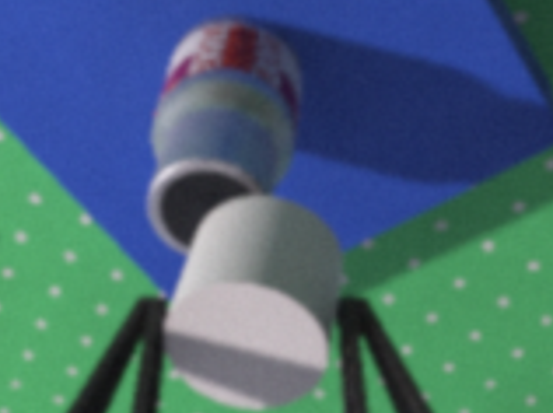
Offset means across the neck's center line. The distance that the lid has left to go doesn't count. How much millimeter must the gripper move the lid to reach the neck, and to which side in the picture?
10.9 mm to the left
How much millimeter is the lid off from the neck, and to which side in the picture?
10.9 mm to the right
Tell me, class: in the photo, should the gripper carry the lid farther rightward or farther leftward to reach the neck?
It should carry it farther leftward.
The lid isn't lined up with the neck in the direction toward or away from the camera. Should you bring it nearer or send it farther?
Nearer
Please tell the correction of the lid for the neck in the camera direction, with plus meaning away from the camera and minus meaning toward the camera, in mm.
-4.0 mm
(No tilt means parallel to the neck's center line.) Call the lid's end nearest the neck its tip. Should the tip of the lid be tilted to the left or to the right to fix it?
The tip should be tilted to the left.
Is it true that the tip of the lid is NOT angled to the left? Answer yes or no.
yes
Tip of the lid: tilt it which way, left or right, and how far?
5° to the left
